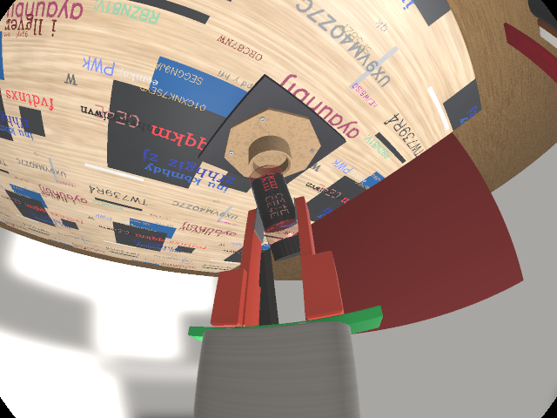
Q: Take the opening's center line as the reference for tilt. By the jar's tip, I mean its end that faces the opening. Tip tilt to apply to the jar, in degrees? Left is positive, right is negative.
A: -11°
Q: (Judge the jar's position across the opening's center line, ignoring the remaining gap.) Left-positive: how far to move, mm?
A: -6.1 mm
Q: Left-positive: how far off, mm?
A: 6.1 mm
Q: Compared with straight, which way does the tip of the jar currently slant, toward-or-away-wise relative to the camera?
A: Toward the camera
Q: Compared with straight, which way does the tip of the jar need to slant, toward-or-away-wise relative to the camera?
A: Away from the camera
